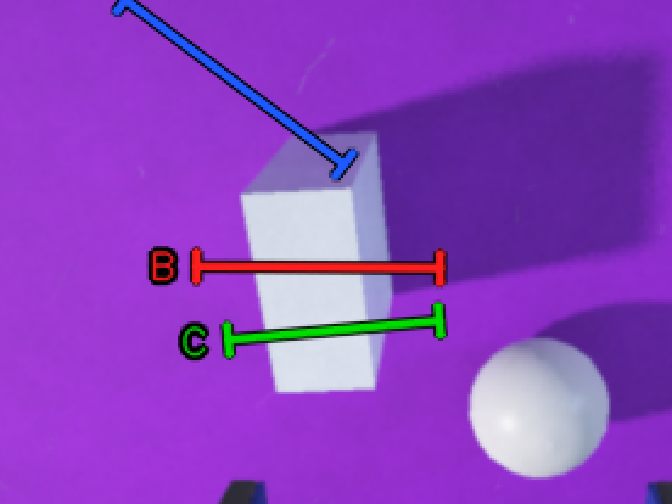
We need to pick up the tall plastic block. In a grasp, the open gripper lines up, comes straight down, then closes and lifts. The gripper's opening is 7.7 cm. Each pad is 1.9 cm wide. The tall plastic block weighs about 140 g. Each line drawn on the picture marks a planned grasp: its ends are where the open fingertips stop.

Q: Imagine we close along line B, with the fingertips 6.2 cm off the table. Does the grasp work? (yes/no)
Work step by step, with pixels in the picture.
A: Open fingertips: (196, 266) and (439, 268)
Way in: clear.
The fingers overlap it by 1.4 cm from their tips.
Width at the pads: 3.2 cm
Once gripped, the pads press on it head-on.
Weight: about 140 g
Center of mass: (329, 253), 0.4 cm horizontally from the middle of where it's gripped
The pads can hold that.
Answer: yes
